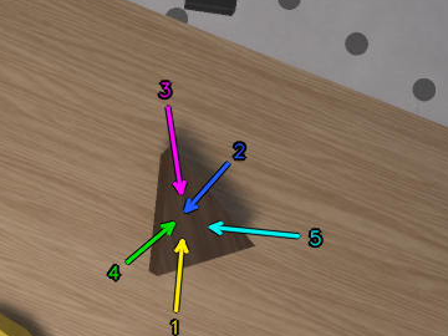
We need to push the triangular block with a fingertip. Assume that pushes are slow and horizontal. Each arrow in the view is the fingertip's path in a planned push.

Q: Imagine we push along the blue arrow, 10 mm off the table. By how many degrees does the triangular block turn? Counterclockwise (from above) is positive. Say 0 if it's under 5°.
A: 31
